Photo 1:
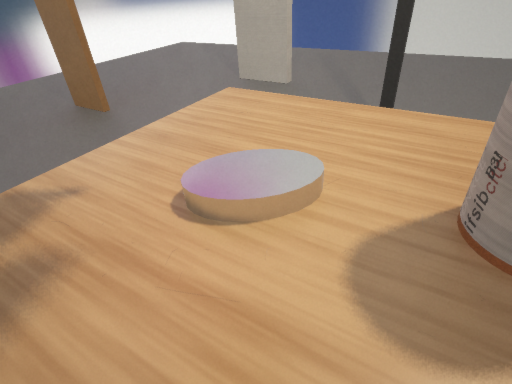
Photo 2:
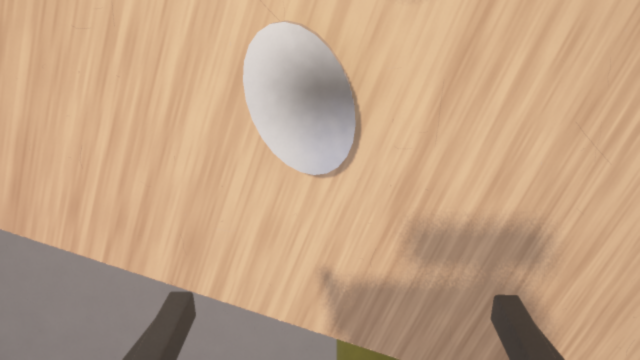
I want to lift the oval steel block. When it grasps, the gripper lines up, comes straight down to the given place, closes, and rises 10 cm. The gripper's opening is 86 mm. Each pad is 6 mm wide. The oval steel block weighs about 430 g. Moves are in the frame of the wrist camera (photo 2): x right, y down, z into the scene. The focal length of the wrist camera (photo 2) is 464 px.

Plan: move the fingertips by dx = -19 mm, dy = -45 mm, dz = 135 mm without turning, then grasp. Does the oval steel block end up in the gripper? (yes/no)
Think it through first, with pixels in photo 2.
Open fingertips: (224, 164) and (372, 164)
Their height above the table: 6 mm
Way in: clear.
The fingers overlap it by 10 mm from their tips.
They meet a corner or a slope.
That's too steep for friction to hold.
Answer: no

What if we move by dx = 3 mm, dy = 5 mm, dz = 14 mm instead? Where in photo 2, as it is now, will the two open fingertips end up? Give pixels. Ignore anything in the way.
(216, 308) and (485, 311)

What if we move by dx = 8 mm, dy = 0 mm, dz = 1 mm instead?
(224, 303) and (518, 306)

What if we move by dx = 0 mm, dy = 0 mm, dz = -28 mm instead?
(162, 336) and (537, 341)

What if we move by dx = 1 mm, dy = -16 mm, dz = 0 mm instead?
(197, 251) and (493, 252)

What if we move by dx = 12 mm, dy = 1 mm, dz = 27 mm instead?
(248, 285) and (496, 287)

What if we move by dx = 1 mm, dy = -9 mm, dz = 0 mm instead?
(199, 275) and (495, 277)

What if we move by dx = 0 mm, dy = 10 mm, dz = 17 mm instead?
(209, 321) and (472, 324)
